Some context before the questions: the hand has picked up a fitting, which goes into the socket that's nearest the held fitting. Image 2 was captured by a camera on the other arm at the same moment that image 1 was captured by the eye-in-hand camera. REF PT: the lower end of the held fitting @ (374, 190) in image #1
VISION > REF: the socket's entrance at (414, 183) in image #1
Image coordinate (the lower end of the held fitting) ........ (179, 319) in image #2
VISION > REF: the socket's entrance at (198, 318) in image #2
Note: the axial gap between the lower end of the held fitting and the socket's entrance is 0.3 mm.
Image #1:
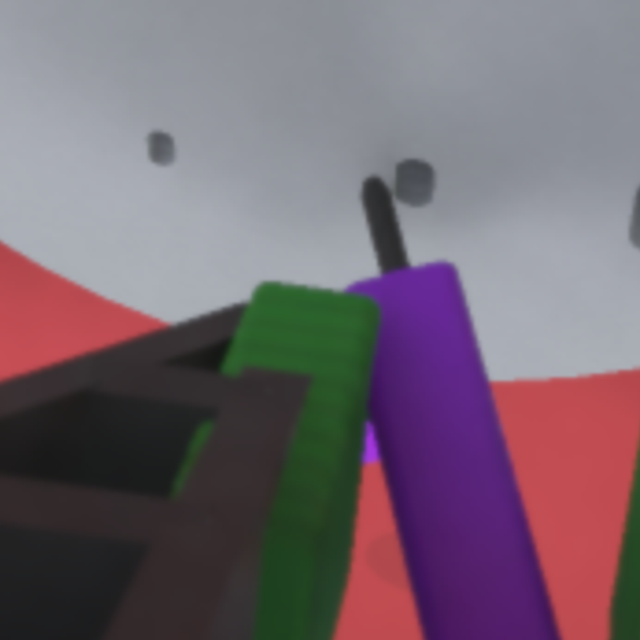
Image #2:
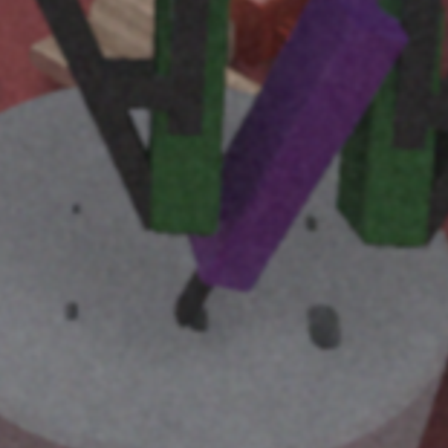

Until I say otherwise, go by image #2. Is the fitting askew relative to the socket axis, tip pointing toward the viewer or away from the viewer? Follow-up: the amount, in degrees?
Toward, 5°
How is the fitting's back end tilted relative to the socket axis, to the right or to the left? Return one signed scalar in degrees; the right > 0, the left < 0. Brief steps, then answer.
Tip at (179, 319)
30 mm back along its center line: (308, 103)
If it were straight, that would be at (207, 90)
The difference has a component of 102.5 px to the right
At about 10.68 px/mm, that's 102.5 / 10.68 = 9.6 mm
Its back end leans asin(9.6 / 30) = 19° that way, so its tip points to the left
Answer: 19
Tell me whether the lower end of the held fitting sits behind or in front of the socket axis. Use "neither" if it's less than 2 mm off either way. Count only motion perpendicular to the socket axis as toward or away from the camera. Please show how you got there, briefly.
Image #2: tip at (179, 319), socket at (198, 318)
Image #1: tip at (374, 190), socket at (414, 183)
Let g be the gap along the axis, d the offset away from image #2's camera, and s the offset to the right in image #2
s ≈ -2.0 mm
In image #2 it looks -0.4 mm out along the axis: 0.72 g + 0.7 d + 0.01 s = -0.4
In image #1 it looks 0.7 mm out along the axis: 0.79 g - 0.61 d + 0.04 s = 0.7
Solving: g = 0.3 mm, d = -0.9 mm
Answer: neither
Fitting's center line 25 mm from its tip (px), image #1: (476, 580)
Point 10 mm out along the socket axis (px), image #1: (389, 334)
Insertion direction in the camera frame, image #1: [0.08, -0.81, 0.58]
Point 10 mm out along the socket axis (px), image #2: (208, 249)
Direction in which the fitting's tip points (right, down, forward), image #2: [-0.33, 0.62, 0.71]
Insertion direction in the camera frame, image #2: [0.00, 0.63, 0.78]
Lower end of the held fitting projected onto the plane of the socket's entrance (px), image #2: (179, 321)
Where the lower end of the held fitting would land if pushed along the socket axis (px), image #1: (375, 185)
